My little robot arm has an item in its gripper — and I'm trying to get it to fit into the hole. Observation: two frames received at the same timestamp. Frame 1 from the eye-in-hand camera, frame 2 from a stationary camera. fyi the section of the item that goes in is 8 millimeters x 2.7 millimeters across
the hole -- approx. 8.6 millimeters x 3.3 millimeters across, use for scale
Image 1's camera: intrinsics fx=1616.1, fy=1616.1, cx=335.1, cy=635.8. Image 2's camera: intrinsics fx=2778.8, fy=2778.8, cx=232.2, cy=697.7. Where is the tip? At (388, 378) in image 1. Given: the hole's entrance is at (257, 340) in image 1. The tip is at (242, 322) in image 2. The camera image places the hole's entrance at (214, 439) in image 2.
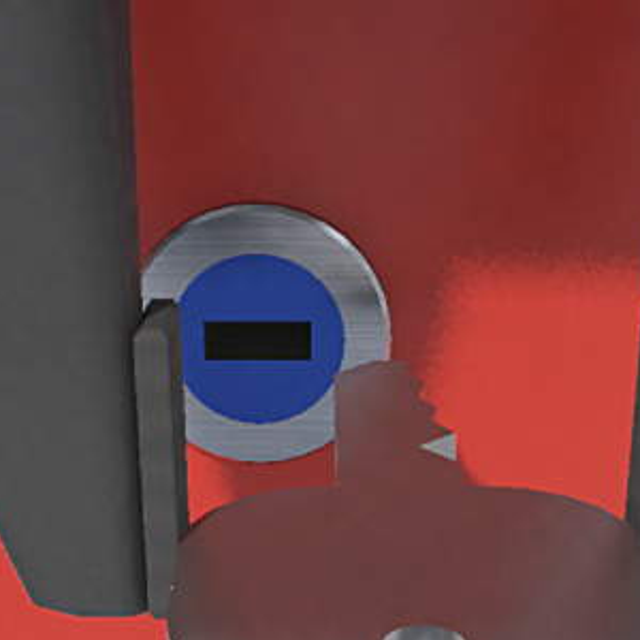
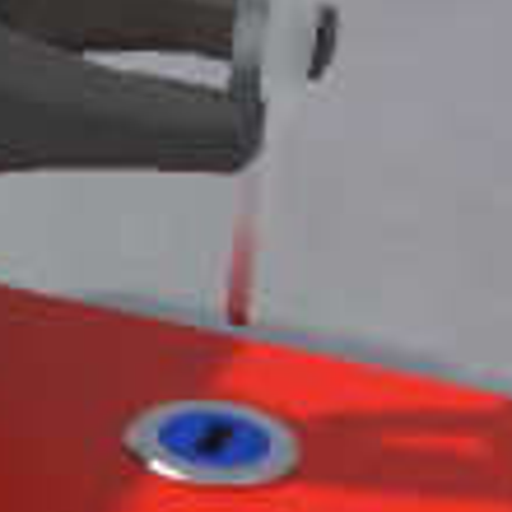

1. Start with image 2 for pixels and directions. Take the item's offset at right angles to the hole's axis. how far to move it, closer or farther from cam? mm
closer, 9.9 mm
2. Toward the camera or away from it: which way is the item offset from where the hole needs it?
Away
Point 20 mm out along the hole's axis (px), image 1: (246, 425)
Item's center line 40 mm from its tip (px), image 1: (416, 624)
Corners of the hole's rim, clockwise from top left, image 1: (203, 320), (311, 320), (311, 360), (204, 360)
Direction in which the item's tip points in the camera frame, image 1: [-0.01, -0.46, 0.89]
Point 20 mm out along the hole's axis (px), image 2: (230, 290)
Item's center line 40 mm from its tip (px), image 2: (280, 8)
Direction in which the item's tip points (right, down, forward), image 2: [-0.11, 0.83, 0.54]
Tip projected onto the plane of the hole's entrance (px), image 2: (233, 404)
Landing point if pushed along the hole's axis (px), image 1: (383, 334)
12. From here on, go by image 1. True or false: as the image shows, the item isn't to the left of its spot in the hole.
True
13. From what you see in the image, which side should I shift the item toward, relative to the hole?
The left
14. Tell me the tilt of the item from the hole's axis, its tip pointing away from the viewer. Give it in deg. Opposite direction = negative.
0
